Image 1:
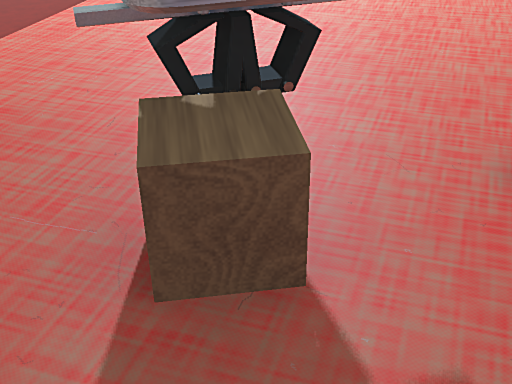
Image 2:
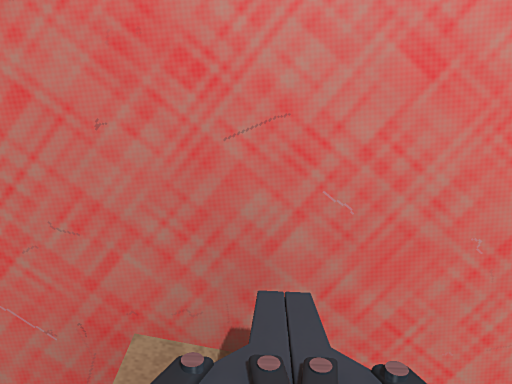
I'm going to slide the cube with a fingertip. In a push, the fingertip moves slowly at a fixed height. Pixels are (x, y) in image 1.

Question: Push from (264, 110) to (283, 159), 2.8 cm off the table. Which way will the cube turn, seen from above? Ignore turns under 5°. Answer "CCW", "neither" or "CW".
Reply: CW
